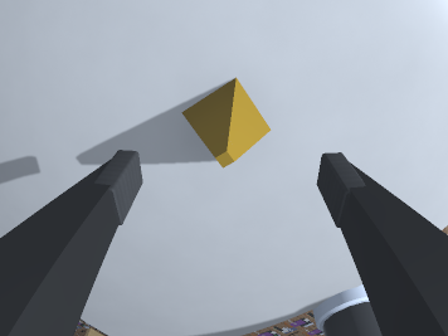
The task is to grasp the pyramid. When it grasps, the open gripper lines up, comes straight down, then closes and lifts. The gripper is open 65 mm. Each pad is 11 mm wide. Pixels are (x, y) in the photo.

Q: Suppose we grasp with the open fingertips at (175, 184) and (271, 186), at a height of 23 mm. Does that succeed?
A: No
